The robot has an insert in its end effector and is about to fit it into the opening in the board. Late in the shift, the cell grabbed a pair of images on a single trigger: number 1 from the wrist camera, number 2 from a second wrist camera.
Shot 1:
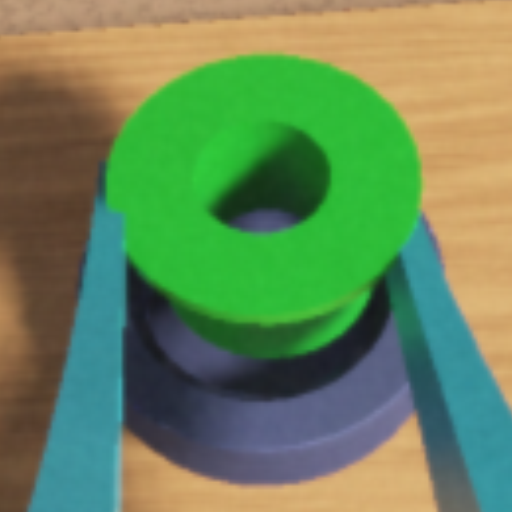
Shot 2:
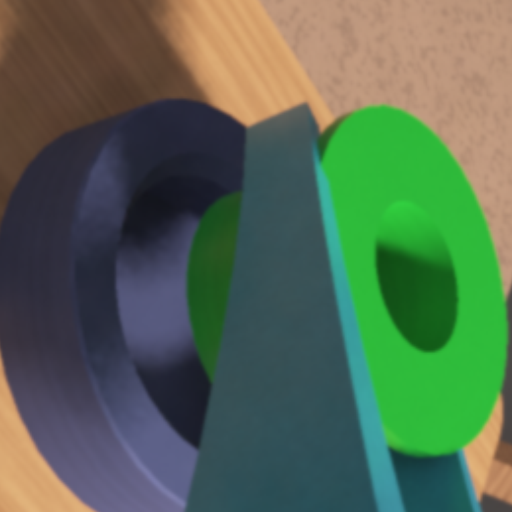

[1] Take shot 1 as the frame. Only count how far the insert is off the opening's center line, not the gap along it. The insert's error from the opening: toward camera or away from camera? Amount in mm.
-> Toward camera, 1.2 mm.
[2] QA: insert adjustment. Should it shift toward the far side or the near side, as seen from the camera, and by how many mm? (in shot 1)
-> Far side, 1.2 mm
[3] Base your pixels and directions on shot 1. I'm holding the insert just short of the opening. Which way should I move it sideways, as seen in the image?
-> Left.
